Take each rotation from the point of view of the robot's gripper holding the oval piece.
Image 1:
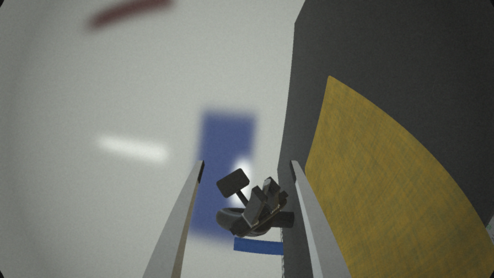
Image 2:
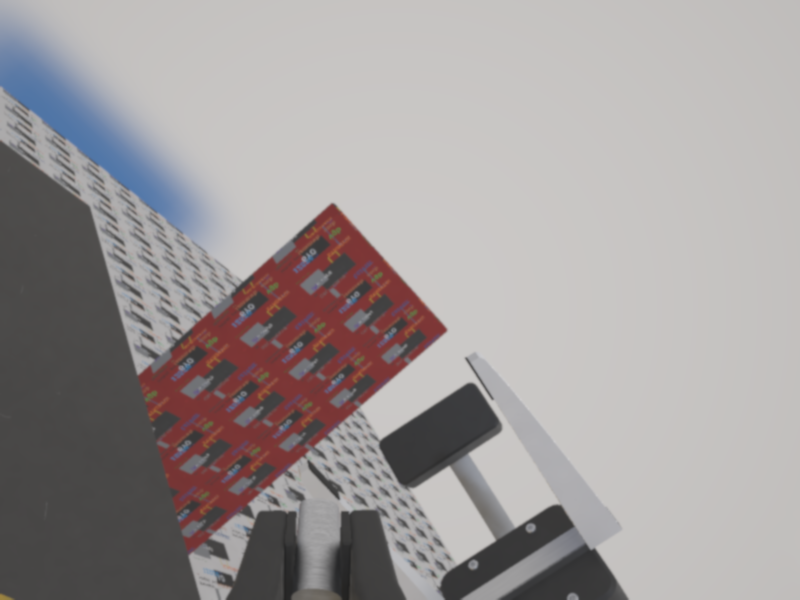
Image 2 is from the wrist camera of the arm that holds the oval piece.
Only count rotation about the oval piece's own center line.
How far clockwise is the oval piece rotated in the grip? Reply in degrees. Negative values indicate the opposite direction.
+7
